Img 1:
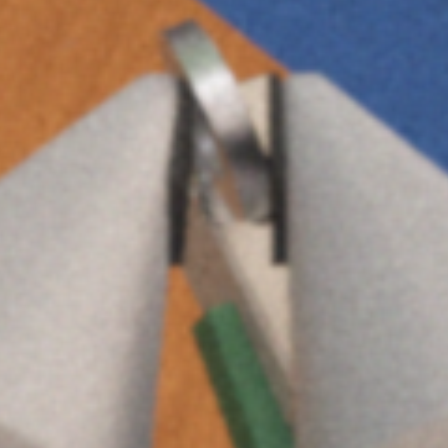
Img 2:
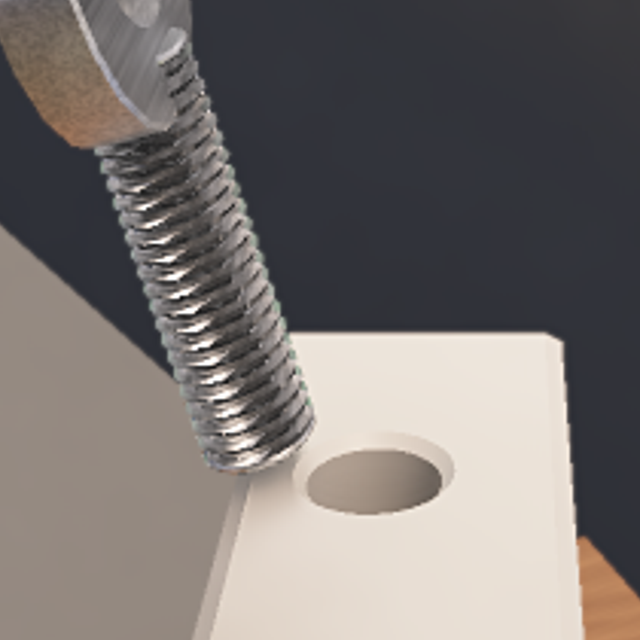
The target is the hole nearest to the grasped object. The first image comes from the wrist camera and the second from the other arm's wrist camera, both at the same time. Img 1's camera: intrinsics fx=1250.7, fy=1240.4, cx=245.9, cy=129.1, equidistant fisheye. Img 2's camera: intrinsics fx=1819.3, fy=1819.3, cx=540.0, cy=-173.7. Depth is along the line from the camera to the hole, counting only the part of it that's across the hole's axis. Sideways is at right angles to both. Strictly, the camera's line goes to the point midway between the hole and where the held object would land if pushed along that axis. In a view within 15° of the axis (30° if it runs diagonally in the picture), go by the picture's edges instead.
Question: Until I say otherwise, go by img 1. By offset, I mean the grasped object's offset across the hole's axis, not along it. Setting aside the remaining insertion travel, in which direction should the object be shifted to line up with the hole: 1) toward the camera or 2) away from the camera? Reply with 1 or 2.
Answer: 2

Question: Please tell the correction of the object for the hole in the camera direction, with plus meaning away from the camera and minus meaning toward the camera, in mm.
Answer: +5.6 mm

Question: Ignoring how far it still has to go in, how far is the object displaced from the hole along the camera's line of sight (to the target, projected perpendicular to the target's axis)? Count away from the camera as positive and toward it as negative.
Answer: -5.6 mm

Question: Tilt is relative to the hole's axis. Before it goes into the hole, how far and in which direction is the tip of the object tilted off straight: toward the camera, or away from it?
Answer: 15° away from the camera

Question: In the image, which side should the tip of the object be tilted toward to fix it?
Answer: Left

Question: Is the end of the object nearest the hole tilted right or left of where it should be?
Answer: right

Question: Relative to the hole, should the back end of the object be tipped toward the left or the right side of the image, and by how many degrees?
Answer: Toward the right side, 7 degrees

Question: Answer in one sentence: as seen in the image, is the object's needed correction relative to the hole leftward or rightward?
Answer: Its needed correction is rightward.
